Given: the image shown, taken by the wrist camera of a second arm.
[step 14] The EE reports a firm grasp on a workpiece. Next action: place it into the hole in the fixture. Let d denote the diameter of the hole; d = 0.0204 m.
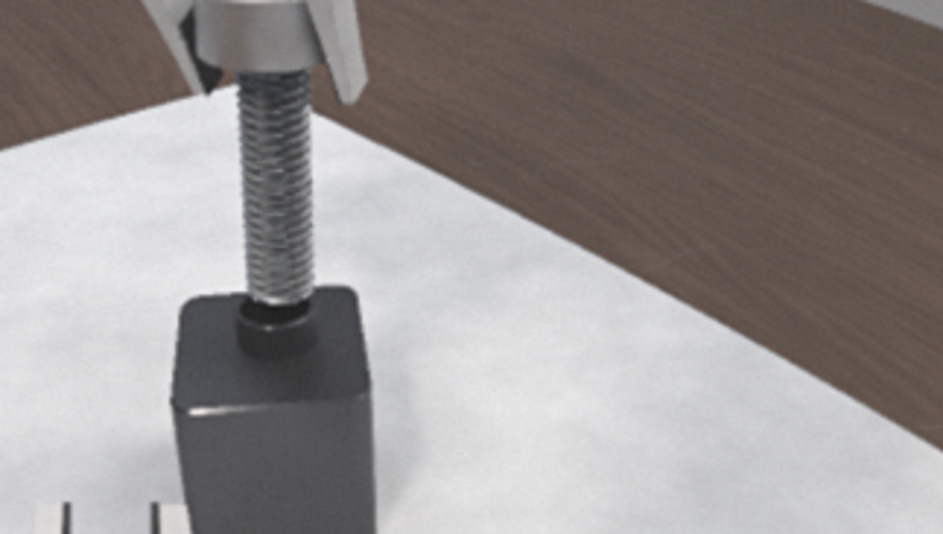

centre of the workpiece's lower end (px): [280, 287]
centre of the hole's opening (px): [274, 306]
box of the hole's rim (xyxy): [239, 289, 310, 324]
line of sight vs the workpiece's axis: 60°
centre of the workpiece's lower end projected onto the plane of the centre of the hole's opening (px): [282, 305]
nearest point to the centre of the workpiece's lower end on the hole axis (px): [273, 289]

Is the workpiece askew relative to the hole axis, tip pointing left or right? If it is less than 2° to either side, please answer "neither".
left

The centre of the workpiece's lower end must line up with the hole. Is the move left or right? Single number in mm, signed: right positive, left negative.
-2.1
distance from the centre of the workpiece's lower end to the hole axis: 2.1 mm
